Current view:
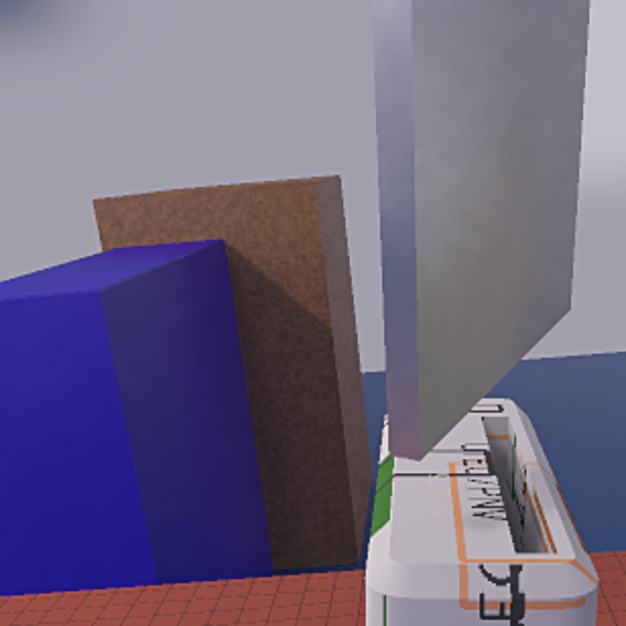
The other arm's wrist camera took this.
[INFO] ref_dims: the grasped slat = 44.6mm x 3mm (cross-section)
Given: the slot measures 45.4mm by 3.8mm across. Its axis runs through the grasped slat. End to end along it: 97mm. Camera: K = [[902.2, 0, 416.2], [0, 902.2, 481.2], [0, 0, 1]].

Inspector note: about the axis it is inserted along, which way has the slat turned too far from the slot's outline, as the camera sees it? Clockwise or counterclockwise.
clockwise

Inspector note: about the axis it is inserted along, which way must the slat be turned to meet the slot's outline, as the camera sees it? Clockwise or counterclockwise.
counterclockwise

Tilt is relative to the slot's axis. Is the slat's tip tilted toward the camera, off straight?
No.

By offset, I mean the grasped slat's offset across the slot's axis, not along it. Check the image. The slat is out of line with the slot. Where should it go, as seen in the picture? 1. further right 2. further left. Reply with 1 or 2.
1

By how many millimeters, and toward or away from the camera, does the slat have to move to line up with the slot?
2.5 mm away from the camera.

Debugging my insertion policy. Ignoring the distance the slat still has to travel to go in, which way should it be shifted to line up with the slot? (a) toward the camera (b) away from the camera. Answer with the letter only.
b

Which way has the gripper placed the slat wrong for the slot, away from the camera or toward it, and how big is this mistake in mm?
Toward the camera, 2.5 mm.
